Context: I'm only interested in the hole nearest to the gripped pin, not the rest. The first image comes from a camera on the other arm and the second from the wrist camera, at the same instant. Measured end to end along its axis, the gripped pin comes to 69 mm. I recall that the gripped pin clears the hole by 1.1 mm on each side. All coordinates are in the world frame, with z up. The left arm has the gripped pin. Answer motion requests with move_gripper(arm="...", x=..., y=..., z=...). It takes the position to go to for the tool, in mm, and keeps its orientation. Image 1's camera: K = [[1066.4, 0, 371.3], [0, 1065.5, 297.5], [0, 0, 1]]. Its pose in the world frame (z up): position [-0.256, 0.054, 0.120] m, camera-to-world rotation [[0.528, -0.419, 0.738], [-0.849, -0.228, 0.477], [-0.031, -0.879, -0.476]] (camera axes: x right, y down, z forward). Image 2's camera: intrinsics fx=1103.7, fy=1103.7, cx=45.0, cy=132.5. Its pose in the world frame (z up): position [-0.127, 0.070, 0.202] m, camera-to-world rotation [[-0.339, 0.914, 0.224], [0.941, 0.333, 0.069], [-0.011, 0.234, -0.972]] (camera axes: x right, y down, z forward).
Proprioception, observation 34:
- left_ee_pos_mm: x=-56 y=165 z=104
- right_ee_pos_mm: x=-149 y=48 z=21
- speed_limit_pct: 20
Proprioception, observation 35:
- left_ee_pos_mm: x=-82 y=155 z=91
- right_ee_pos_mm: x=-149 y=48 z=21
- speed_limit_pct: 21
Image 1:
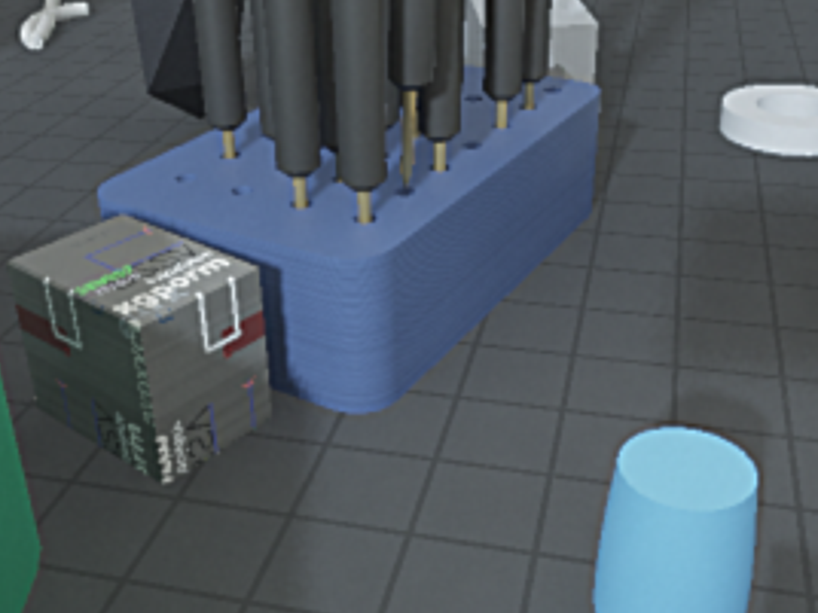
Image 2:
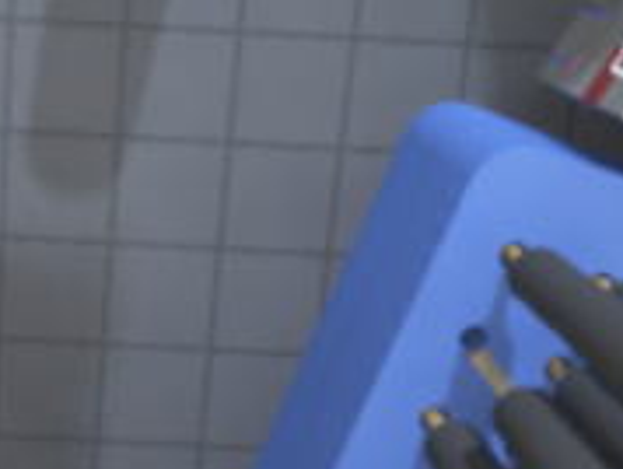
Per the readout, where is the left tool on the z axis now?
91 mm

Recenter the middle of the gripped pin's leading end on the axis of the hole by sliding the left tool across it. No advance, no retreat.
move_gripper(arm="left", x=-83, y=154, z=91)

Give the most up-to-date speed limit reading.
21%
